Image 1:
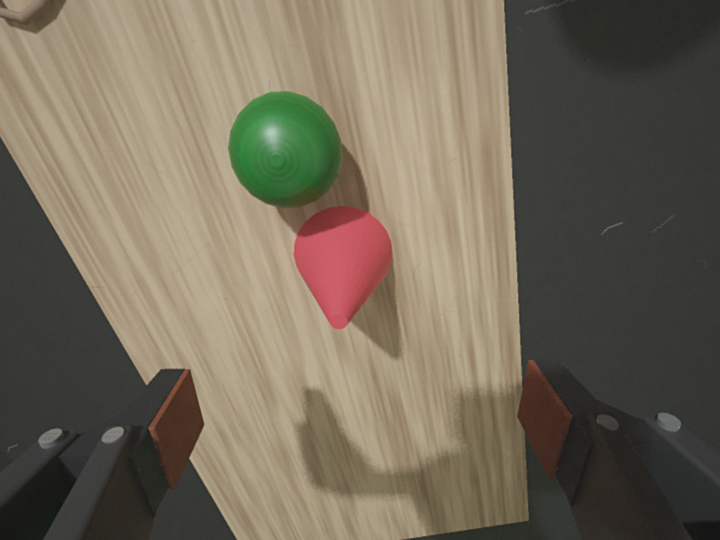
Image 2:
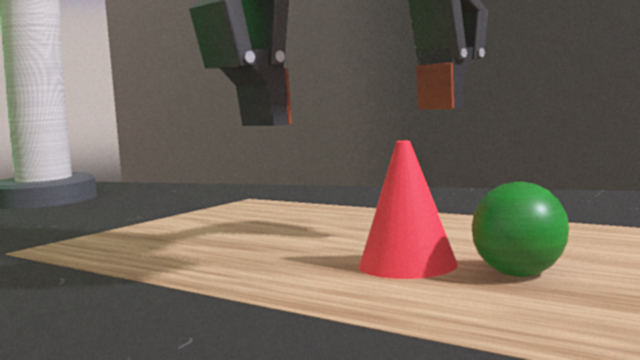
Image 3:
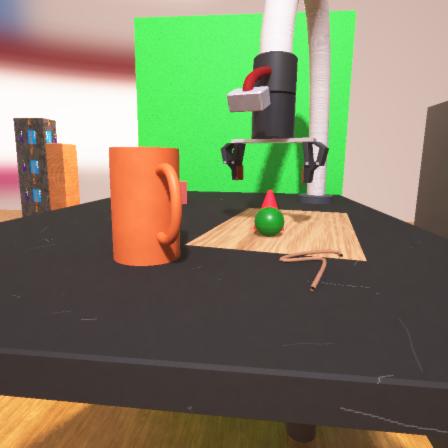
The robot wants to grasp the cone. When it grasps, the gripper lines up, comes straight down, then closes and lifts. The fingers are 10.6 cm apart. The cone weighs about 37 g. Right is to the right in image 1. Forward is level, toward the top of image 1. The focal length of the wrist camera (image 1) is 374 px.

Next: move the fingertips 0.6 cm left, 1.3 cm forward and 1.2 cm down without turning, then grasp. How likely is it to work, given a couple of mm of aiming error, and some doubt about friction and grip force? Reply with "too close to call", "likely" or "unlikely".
too close to call
